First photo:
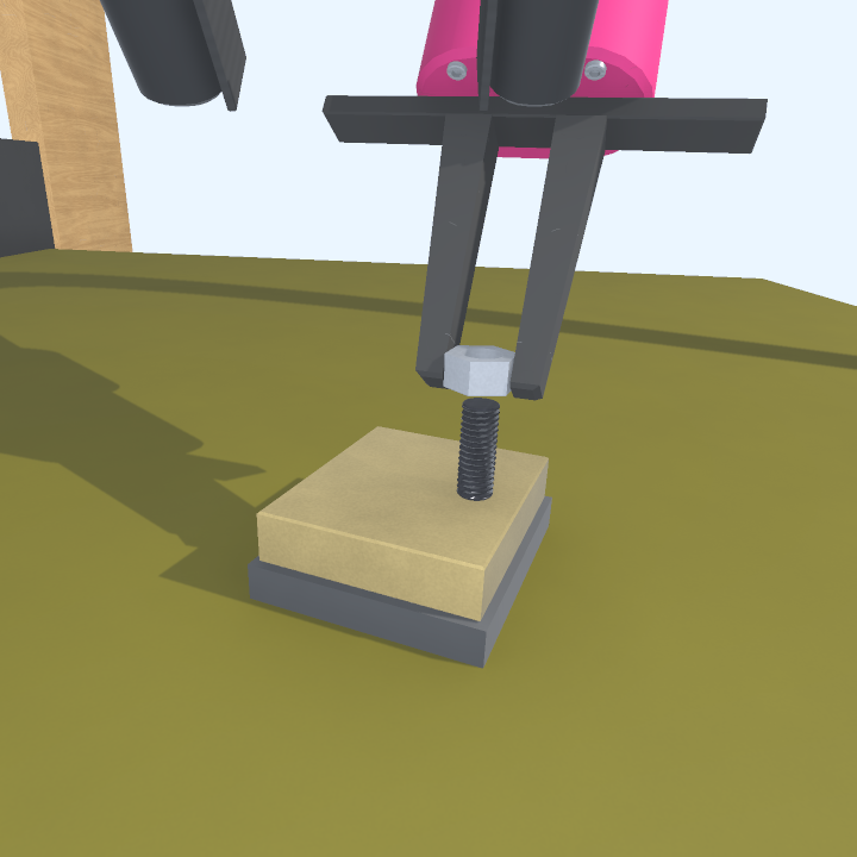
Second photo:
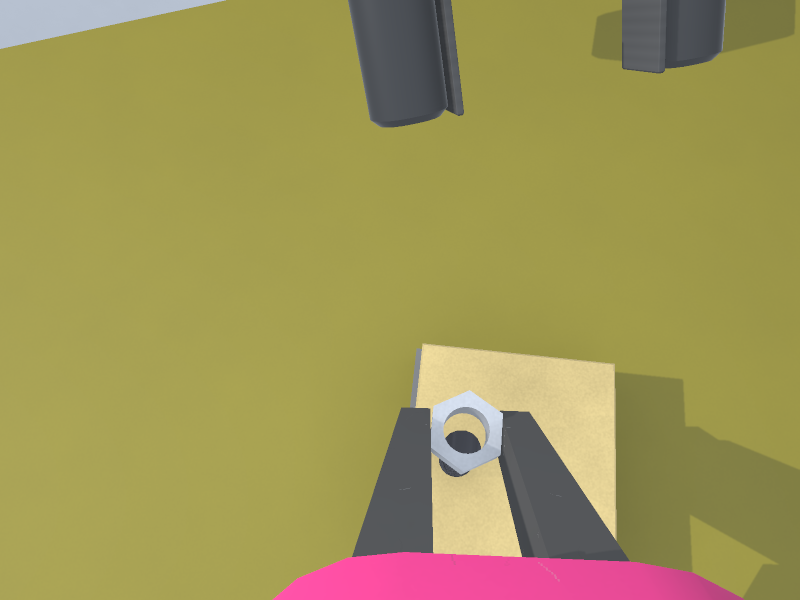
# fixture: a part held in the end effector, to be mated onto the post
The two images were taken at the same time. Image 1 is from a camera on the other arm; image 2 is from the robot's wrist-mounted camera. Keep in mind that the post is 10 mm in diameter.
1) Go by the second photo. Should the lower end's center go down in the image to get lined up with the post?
yes
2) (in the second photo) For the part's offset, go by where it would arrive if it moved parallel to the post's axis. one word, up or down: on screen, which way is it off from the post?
up
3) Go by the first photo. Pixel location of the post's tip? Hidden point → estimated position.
[481, 403]
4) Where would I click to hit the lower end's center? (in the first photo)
[479, 386]
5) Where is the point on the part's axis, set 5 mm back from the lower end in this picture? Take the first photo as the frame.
[481, 367]
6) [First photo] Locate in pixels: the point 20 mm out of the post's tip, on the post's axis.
[486, 325]
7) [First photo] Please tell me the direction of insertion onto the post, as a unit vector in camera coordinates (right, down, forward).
[-0.04, 0.93, 0.36]
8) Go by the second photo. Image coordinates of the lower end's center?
[463, 435]
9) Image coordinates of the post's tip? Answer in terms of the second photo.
[461, 449]
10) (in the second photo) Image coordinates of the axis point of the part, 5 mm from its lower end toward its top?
[465, 432]
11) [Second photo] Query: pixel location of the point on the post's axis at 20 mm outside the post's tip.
[468, 439]
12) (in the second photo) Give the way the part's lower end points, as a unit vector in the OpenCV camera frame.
[0.03, 0.35, 0.94]
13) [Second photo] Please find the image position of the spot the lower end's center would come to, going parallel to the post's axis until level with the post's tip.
[462, 437]
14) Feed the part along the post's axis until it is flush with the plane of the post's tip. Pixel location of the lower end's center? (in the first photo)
[478, 406]
